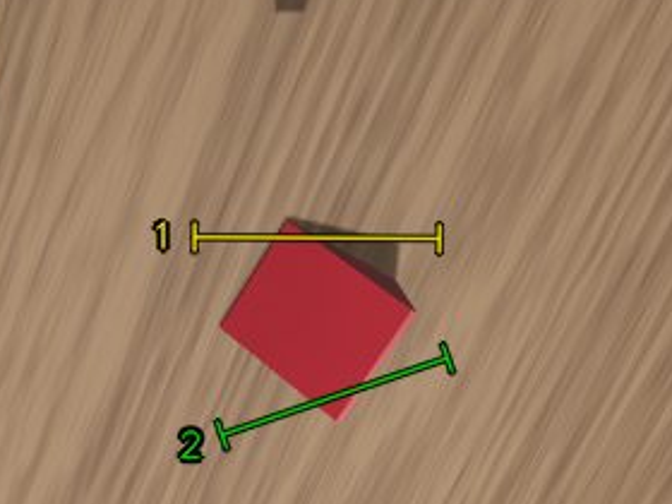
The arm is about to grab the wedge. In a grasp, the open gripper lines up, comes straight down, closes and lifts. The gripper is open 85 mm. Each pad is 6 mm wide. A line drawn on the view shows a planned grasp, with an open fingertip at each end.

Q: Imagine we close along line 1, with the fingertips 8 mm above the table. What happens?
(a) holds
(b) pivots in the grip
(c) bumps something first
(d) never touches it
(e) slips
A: e
